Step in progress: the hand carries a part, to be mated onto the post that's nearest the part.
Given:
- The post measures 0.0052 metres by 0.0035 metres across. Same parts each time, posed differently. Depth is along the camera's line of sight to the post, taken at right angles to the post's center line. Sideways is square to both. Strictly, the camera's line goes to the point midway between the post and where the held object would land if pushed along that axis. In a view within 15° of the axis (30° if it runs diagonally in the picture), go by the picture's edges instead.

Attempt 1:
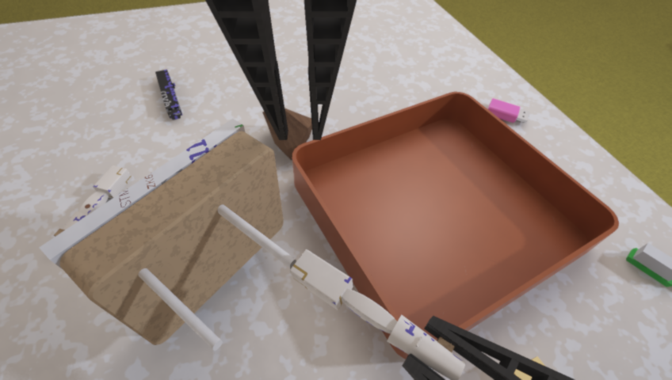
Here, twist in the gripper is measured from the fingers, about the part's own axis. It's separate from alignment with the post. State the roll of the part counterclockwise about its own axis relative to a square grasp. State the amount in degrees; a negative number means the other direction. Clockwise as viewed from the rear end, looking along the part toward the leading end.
0
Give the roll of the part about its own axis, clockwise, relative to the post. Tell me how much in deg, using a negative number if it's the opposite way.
-10
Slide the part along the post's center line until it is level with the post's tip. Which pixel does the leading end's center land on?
(295, 261)
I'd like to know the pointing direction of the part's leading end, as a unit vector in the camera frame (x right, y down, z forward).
[-0.82, -0.45, 0.35]
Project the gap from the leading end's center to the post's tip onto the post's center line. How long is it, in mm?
2.5 mm

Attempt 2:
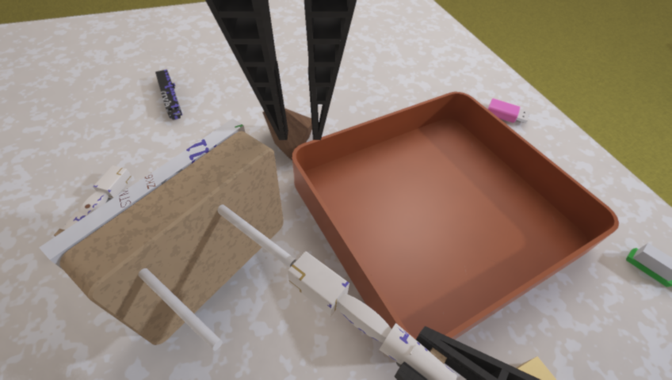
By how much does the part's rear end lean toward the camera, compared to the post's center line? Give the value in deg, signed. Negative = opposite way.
0
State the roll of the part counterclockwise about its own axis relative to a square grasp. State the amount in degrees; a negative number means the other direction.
0
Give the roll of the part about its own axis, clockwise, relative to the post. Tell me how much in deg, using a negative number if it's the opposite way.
0
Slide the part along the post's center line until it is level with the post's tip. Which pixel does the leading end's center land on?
(293, 264)
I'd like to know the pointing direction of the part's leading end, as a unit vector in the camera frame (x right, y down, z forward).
[-0.79, -0.50, 0.35]
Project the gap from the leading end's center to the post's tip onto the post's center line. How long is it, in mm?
2.0 mm

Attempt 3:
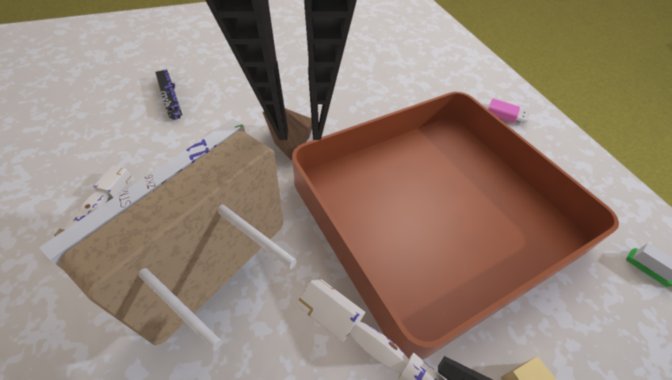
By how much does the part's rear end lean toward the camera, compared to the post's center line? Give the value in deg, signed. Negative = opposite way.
1
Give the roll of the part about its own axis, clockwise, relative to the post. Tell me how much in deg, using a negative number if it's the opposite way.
-32
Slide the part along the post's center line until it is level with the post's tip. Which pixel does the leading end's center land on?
(285, 273)
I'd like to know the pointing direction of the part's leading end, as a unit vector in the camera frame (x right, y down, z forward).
[-0.79, -0.49, 0.37]
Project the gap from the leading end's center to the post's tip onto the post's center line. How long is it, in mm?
11.4 mm

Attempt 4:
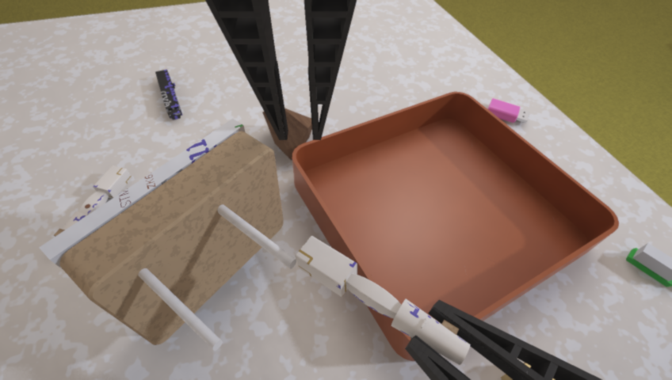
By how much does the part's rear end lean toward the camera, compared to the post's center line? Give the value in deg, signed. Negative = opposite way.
2
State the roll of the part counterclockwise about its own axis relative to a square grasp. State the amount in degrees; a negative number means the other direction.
0
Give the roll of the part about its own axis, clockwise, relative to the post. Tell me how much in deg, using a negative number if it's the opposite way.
-5
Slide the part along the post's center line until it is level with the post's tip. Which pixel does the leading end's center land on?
(303, 250)
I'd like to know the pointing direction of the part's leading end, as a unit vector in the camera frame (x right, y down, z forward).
[-0.82, -0.44, 0.38]
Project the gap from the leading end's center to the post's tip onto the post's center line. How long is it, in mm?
1.0 mm
